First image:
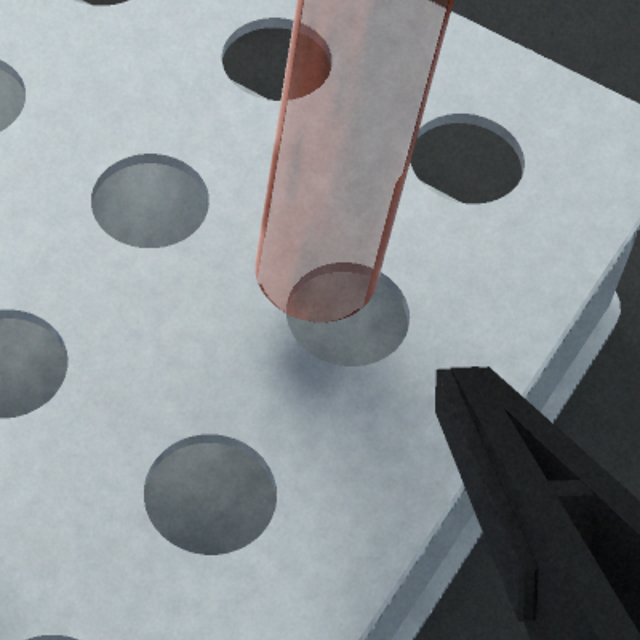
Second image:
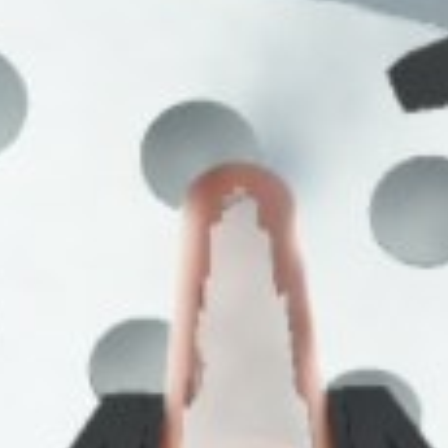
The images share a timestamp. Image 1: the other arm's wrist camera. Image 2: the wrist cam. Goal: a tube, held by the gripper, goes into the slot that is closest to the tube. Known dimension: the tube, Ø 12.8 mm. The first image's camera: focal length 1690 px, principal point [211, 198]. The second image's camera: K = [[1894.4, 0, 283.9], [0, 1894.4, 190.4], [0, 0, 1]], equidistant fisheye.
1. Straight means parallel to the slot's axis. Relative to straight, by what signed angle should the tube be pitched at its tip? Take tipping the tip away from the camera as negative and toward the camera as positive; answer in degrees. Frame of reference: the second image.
+3°
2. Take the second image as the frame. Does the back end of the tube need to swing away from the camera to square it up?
Yes
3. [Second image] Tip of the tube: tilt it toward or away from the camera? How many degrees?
Toward, 3°
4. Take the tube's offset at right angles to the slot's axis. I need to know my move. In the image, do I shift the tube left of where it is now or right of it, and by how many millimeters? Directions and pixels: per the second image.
Left of it, 4.3 mm
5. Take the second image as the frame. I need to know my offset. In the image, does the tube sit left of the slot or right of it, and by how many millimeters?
Right of it, 4.3 mm
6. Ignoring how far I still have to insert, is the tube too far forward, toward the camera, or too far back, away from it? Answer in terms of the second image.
It's too far back.
